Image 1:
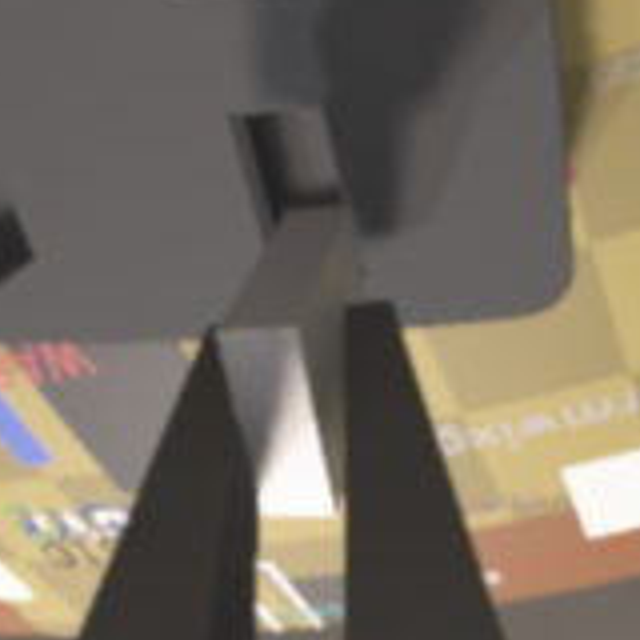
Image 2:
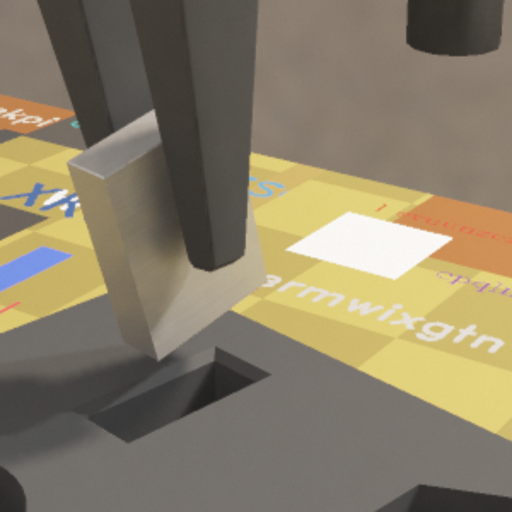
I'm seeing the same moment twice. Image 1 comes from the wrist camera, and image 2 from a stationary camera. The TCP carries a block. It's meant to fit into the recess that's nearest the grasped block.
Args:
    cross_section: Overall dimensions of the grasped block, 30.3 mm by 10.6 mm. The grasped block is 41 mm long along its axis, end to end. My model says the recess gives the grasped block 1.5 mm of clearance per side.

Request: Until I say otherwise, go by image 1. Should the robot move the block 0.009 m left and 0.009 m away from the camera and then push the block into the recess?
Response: Not yet. That move goes the wrong way. Tilt the block's back end 6° right and 12° away from the camera, pivoting on its leading end. Shift the block 0.009 m left and 0.009 m toward the camera. Then guide it straight in.
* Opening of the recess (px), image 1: [300, 198]
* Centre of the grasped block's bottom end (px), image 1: [333, 289]
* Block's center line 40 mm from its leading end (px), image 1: [279, 425]
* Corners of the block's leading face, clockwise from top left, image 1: [287, 209], [350, 204], [376, 363], [317, 366]
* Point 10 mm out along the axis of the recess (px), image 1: [292, 233]
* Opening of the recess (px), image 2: [174, 391]
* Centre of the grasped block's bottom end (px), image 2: [197, 312]
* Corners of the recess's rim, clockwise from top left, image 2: [85, 409], [214, 352], [258, 374], [129, 435]
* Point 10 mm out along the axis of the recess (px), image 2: [171, 347]
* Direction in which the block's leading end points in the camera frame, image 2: [0.13, 0.71, 0.69]
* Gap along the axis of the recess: 0.012 m
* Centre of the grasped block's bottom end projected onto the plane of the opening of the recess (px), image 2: [200, 364]
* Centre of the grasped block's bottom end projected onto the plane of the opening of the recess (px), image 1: [340, 246]
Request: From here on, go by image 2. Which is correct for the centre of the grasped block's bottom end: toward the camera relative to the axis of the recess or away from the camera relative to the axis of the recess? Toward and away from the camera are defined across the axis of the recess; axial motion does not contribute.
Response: Away
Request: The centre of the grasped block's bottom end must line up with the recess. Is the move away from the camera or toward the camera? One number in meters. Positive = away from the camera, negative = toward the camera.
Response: -0.011
